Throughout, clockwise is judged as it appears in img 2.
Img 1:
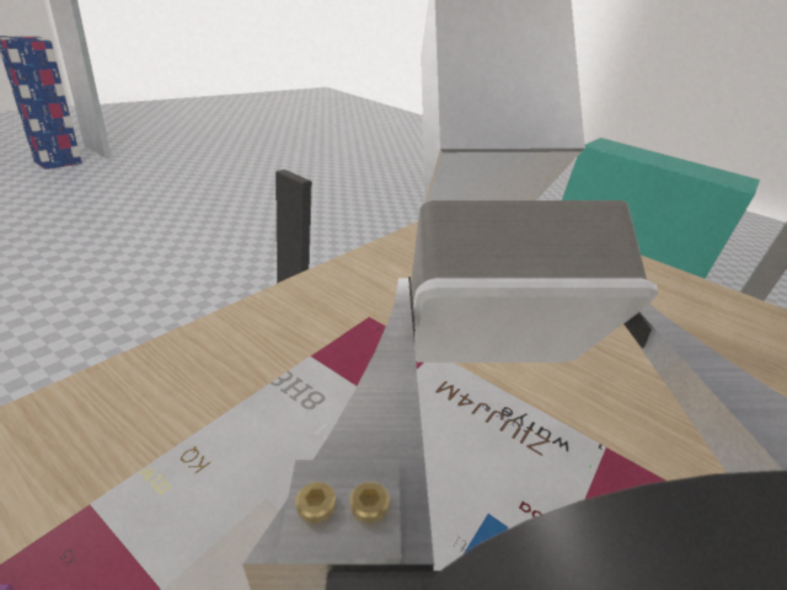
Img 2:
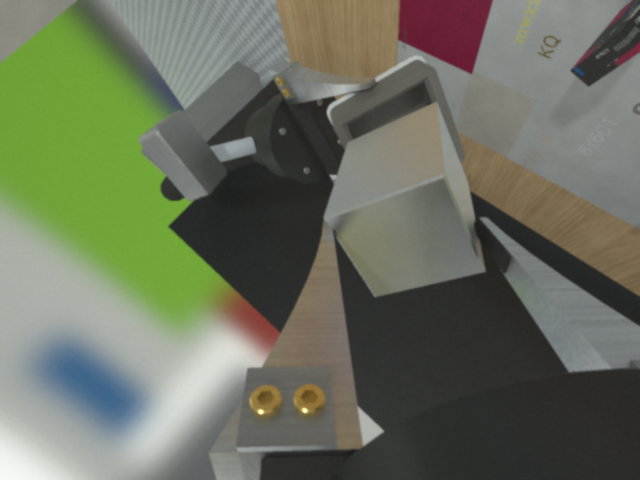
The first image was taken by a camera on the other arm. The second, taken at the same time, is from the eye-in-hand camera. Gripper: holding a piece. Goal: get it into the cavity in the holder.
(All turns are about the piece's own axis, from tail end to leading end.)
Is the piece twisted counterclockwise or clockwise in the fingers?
Counterclockwise
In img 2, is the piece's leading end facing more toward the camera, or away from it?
Away
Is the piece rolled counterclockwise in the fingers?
Yes
